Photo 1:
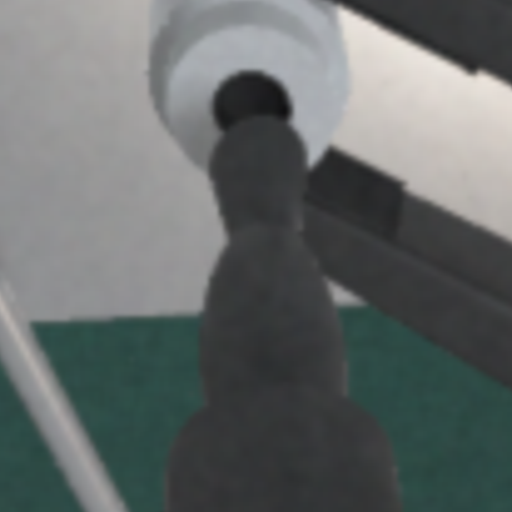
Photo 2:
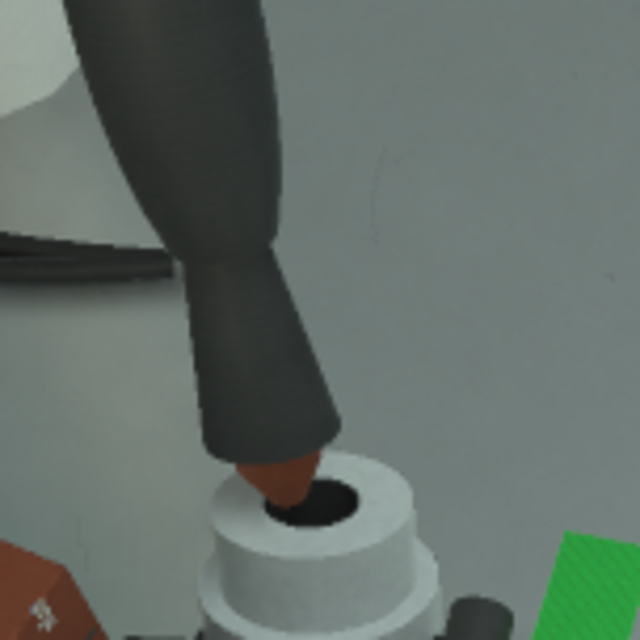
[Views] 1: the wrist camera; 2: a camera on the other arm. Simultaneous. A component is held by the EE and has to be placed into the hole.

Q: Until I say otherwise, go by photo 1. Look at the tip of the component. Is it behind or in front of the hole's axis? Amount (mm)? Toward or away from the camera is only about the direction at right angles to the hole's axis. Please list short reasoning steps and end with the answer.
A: Photo 1: tip at (256, 132), hole at (252, 109)
Photo 2: tip at (288, 496), hole at (312, 502)
Let g be the gap along the axis, d the offset away from photo 1's camera, and s the offset to the right in photo 1
s ≈ 0.2 mm
In photo 1 it looks 1.8 mm out along the axis: 0.38 g + 0.93 d = 1.8
In photo 2 it looks 0.5 mm out along the axis: 0.86 g - 0.15 d - 0.5 s = 0.5
Solving: g = 1.0 mm, d = 1.5 mm
Final answer: 1.5 mm behind

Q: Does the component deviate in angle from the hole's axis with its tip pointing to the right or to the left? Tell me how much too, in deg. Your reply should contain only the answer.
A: 0°

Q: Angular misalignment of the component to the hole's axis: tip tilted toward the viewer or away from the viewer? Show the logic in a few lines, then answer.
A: If it were straight, the component would be seen about 23° from end-on
It's seen about 30° from end-on
Its rear end leans 30 - 23 = 7° away from the viewer, so its tip points toward the viewer
Final answer: Toward
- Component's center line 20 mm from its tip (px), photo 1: (267, 278)
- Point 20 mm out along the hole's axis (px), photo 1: (260, 219)
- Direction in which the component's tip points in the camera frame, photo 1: [-0.17, -0.70, 0.70]
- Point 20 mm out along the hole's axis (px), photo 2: (284, 203)
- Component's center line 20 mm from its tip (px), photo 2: (213, 203)
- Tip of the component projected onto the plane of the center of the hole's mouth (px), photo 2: (290, 508)
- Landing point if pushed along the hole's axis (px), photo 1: (255, 128)

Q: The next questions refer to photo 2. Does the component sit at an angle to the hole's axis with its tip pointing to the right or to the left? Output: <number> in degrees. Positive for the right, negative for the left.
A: 7
